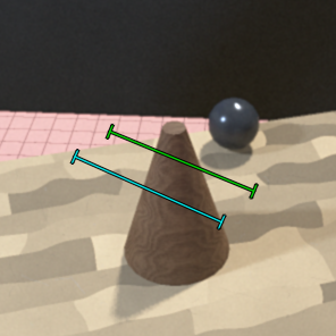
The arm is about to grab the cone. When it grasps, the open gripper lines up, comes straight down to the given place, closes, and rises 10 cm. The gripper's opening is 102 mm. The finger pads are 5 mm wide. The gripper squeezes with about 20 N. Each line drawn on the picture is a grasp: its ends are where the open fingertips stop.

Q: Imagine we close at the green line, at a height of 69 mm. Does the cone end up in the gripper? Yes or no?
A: Yes
